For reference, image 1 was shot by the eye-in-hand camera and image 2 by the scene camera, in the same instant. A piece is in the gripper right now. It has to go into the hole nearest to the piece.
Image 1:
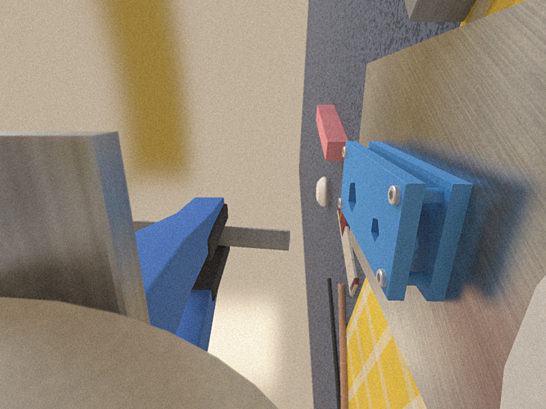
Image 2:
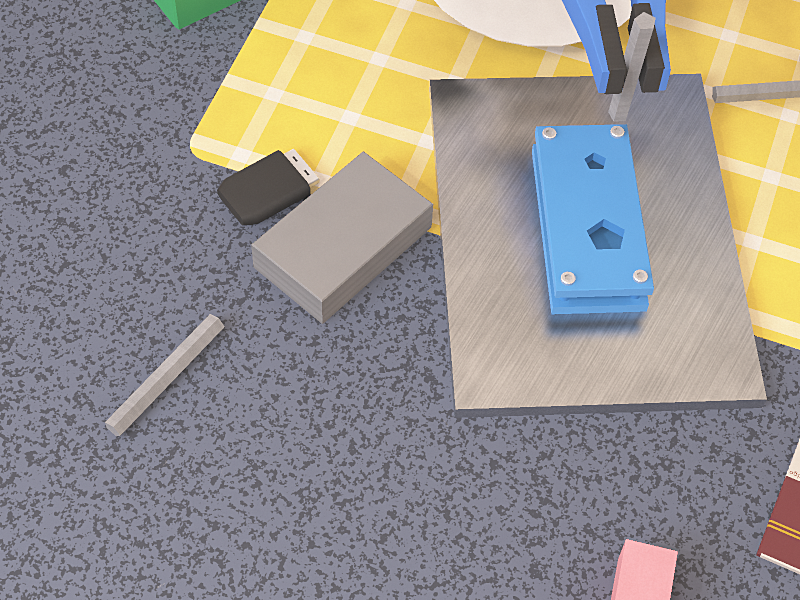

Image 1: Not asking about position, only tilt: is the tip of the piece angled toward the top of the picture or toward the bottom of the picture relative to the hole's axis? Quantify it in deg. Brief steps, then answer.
Tip at (289, 239)
50 mm back along its center line: (173, 231)
If it were straight, that would be at (168, 237)
The difference has a component of 6.1 px toward the top of the picture
At about 2.37 px/mm, that's 6.1 / 2.37 = 2.6 mm
Its back end leans asin(2.6 / 50) = 3° that way, so its tip points toward the bottom of the picture
=> 3 degrees down
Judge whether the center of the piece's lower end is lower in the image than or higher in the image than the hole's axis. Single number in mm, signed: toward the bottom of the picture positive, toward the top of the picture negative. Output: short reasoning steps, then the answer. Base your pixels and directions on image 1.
Tip at (289, 239), hole at (375, 229)
Gap along the axis ≈ 34.1 mm
Pushed straight in, it lands at (373, 241)
Its miss has a component of 11.8 px toward the bottom of the picture
Scale that way ≈ 2.5 px/mm
Offset = 11.8 / 2.5 = 4.7 mm
=> 4.7
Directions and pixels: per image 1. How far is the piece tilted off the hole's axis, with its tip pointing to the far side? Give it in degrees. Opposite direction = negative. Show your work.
Tip at (289, 239)
50 mm back along its center line: (173, 231)
If it were straight, that would be at (168, 237)
The difference has a component of 4.3 px to the far side
At about 0.89 px/mm, that's 4.3 / 0.89 = 4.8 mm
Its back end leans asin(4.8 / 50) = 6° that way, so its tip points to the near side
=> -6
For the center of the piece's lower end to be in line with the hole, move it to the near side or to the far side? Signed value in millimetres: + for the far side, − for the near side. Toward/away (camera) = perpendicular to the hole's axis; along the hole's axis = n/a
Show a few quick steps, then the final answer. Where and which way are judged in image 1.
Image 1: tip at (289, 239), hole at (375, 229)
Image 2: tip at (618, 114), hole at (595, 161)
Let g be the gap along the axis, d the offset away from image 1's camera, and s the offset downward in image 1
s ≈ 4.7 mm
In image 1 it looks 33.2 mm out along the axis: 0.95 g + 0.3 d - 0.01 s = 33.2
In image 2 it looks 22.2 mm out along the axis: 0.62 g - 0.58 d + 0.53 s = 22.2
Solving: g = 34.2 mm, d = 2.6 mm
=> -2.6
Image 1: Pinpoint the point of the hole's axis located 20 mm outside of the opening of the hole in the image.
(324, 228)
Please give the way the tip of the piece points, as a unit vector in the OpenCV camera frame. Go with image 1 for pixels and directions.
[0.99, 0.05, -0.13]
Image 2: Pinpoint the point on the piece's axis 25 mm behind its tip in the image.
(627, 81)
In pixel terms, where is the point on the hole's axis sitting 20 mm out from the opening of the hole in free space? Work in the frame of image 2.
(601, 134)
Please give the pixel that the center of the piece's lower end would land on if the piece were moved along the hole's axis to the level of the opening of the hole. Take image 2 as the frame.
(607, 161)
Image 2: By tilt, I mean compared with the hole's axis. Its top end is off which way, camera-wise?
Toward the camera.
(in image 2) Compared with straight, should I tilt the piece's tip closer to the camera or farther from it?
Closer to the camera.
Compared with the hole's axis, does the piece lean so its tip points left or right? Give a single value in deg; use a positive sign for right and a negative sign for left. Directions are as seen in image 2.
-2
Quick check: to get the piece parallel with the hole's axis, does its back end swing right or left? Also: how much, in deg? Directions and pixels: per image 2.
2 degrees left
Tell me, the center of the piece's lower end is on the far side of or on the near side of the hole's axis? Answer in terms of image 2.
Far side
